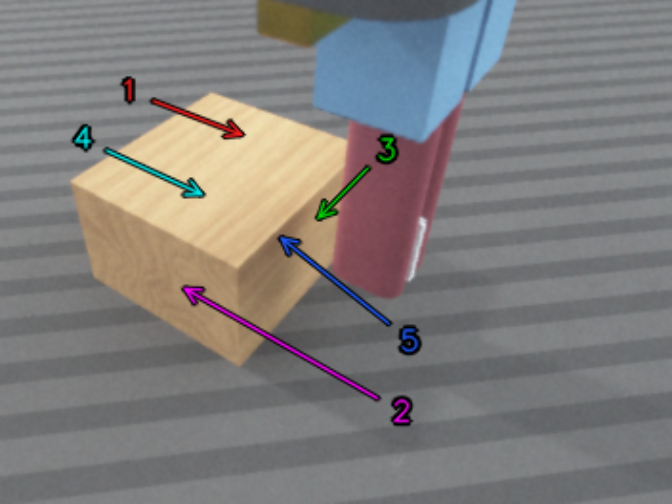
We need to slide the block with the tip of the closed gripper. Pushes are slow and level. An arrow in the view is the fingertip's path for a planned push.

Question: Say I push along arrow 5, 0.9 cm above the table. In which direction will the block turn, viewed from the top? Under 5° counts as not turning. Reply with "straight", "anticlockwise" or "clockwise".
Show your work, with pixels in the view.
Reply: The push goes from [388, 323] to [281, 238].
In the view, it goes mostly left.
The center of mass is at [224, 214]. Projected to the push's height, it's at [225, 239].
The push's line passes above the center of mass.
Pushing left, above the center of mass, turns it counterclockwise.
Answer: anticlockwise
